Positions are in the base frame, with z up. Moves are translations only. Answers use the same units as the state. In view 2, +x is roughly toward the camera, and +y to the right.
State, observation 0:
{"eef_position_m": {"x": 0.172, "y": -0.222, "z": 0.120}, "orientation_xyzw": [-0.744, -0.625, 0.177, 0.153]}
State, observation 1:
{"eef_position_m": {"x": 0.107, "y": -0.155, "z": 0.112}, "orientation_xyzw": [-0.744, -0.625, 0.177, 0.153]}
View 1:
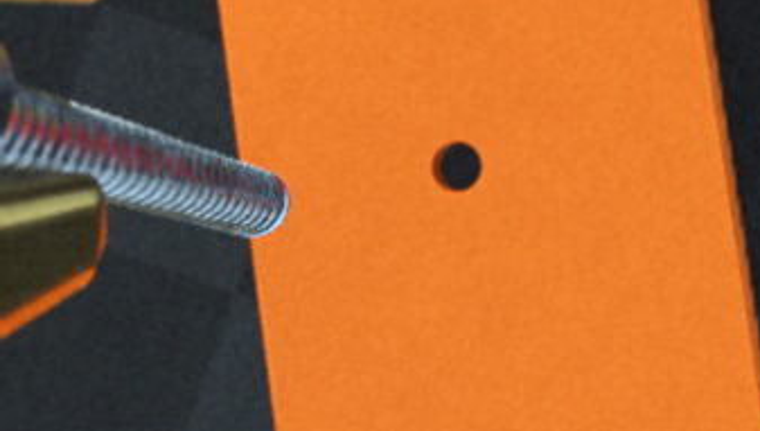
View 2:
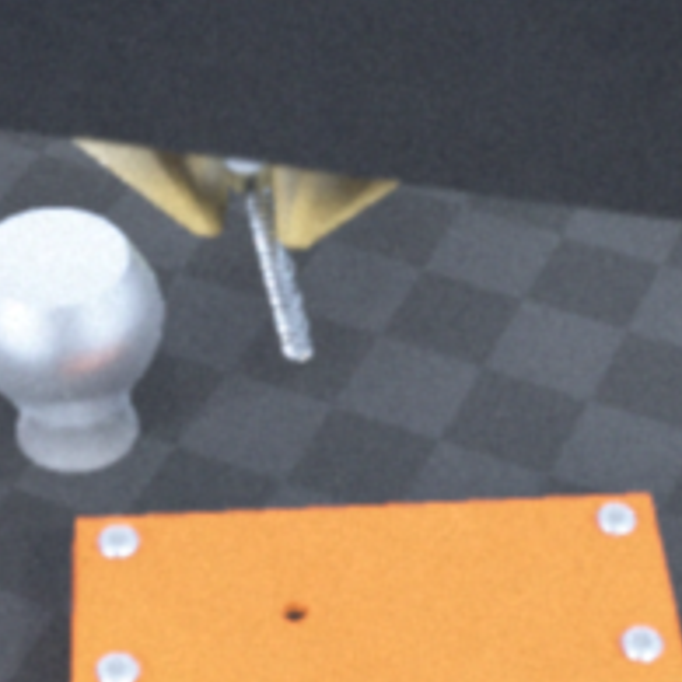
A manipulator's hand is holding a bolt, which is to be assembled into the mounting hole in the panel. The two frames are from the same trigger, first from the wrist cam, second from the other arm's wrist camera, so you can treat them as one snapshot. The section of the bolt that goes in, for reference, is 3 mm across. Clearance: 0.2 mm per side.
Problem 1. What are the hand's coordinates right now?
{"x": 0.107, "y": -0.155, "z": 0.112}

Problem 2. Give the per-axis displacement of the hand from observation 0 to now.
{"x": -0.065, "y": 0.067, "z": -0.008}

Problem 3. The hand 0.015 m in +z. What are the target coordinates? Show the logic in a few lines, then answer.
Now at {"x": 0.107, "y": -0.155, "z": 0.112}
Move by {"x": 0.000, "y": 0.000, "z": 0.015}
x: 0.107 + 0.000 = 0.107
y: -0.155 + 0.000 = -0.155
z: 0.112 + 0.015 = 0.127
Answer: {"x": 0.107, "y": -0.155, "z": 0.127}
